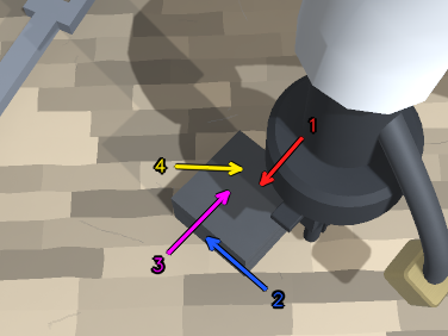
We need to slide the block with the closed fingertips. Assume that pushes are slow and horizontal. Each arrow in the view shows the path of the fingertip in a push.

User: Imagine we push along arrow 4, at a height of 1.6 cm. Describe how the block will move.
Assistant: It slides, and turns clockwise by about 20° (seen from above).
